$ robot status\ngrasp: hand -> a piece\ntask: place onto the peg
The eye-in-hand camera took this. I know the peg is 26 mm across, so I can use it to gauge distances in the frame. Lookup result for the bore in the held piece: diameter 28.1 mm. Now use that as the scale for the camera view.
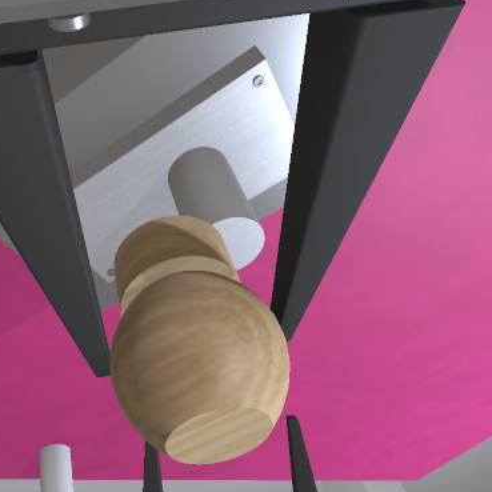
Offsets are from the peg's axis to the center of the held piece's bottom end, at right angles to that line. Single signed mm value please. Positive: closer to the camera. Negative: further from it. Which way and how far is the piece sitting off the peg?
17
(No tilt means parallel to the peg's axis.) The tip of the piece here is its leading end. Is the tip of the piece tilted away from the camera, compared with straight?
Yes
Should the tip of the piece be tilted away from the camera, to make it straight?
No
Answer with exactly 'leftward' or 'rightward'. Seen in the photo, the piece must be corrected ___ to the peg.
rightward
